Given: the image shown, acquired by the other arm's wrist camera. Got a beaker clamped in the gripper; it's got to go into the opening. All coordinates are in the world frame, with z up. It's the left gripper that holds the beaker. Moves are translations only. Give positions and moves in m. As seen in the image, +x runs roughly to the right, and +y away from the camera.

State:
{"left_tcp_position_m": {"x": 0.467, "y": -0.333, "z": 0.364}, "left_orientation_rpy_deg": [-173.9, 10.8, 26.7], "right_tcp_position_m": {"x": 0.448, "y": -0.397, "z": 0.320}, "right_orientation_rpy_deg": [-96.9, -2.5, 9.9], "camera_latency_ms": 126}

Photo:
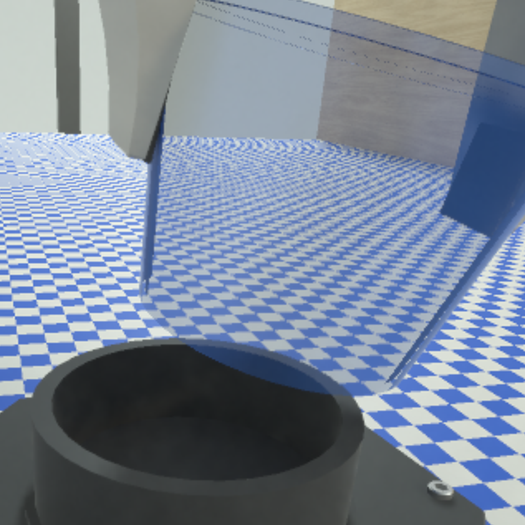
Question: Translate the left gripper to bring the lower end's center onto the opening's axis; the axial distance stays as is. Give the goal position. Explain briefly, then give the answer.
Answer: Now at {"x": 0.467, "y": -0.333, "z": 0.364}
Move by {"x": -0.013, "y": -0.006, "z": 0.000}
x: 0.467 - 0.013 = 0.454
y: -0.333 - 0.006 = -0.339
z: 0.364 + 0.000 = 0.364
Answer: {"x": 0.454, "y": -0.339, "z": 0.364}

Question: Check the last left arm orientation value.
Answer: [-173.9, 10.8, 26.7]
